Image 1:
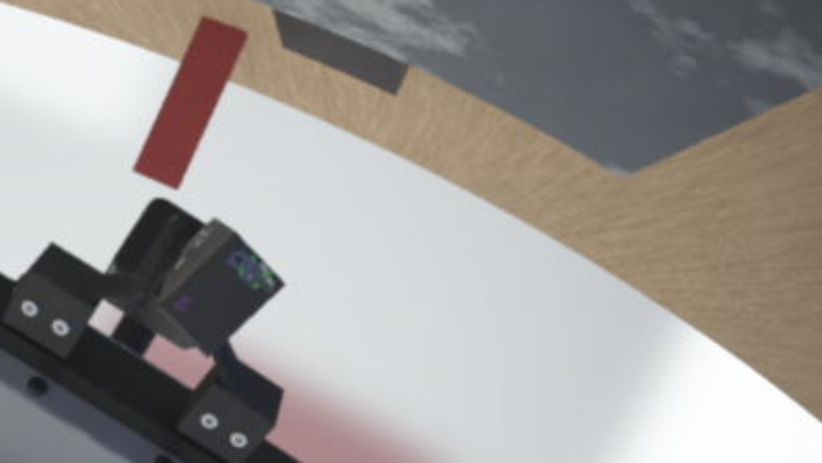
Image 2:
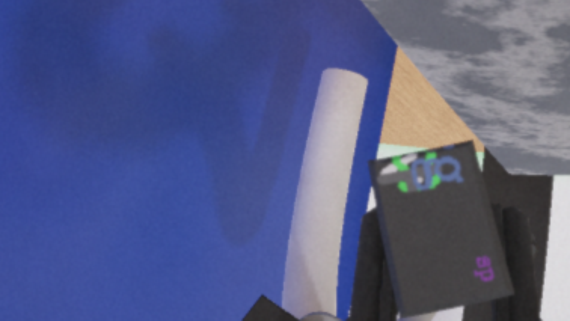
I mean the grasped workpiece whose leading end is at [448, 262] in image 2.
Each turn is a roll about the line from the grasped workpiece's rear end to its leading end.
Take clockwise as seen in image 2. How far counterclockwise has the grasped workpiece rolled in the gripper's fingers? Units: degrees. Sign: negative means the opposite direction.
+13

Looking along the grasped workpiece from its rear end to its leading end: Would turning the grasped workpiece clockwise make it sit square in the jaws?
yes

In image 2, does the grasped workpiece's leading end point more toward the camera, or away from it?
away

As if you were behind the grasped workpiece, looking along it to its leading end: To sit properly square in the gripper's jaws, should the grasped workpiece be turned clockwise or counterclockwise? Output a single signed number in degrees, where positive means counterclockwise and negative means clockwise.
-13
